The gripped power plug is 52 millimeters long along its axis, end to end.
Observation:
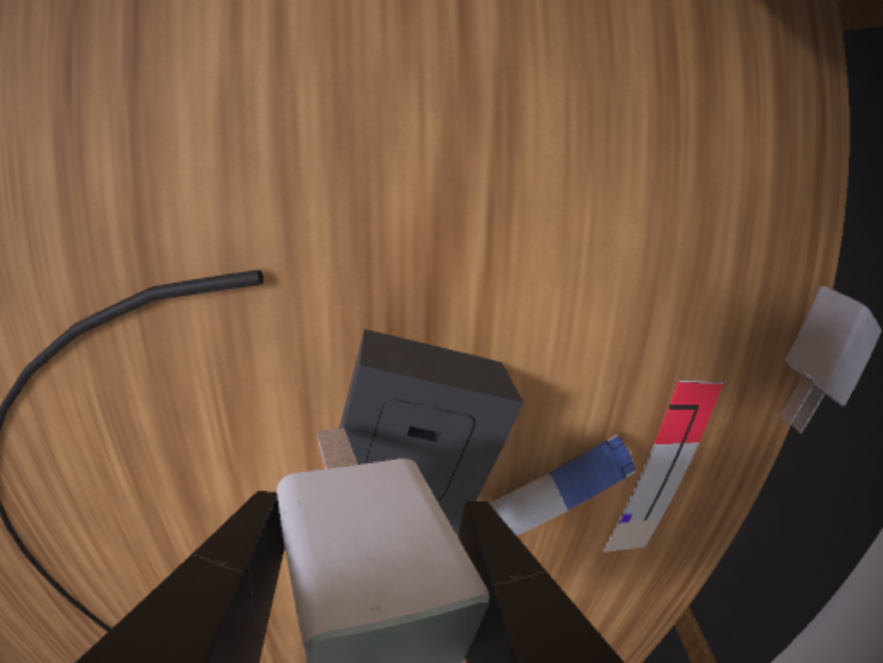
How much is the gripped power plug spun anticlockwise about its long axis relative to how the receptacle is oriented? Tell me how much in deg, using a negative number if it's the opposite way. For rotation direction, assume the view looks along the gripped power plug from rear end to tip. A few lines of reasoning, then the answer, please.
Across its tip, its midline runs from (316,455) to (343,451)
Matched to the receptacle, that would run from (317,453) to (343,454)
So it's rolled about 12° anticlockwise
Answer: 12
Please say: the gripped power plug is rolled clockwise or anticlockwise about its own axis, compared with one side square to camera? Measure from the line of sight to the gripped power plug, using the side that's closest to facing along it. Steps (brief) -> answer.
Across its tip, its midline runs from (316,455) to (343,451)
Square to the camera, that would run from (317,457) to (343,449)
So it's rolled about 13° clockwise
Answer: Clockwise
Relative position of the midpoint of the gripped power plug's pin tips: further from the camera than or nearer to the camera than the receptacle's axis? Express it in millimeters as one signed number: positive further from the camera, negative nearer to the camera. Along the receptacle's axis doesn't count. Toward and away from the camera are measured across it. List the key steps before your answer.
Tip at (330,453), receptacle at (415,454)
Gap along the axis ≈ 4.6 mm
Pushed straight in, it lands at (332,442)
Its miss has a component of 9.4 px nearer to the camera
Scale that way ≈ 3.31 px/mm
Offset = 9.4 / 3.31 = 2.8 mm
Answer: -2.8
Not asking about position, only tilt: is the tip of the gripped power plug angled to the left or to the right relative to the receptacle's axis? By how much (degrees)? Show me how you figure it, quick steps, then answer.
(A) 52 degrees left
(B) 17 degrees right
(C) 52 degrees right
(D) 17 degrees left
Tip at (330,453)
50 mm back along its center line: (396,646)
If it were straight, that would be at (295,649)
The difference has a component of 99.7 px to the right
At about 6.78 px/mm, that's 99.7 / 6.78 = 14.7 mm
Its rear end leans asin(14.7 / 50) = 17° that way, so its tip points to the left
Answer: D
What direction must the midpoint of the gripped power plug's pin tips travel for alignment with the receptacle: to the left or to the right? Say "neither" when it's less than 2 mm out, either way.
Right
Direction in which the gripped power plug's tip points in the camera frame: [-0.26, -0.40, 0.88]
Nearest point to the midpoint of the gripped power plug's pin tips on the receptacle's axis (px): (416,466)
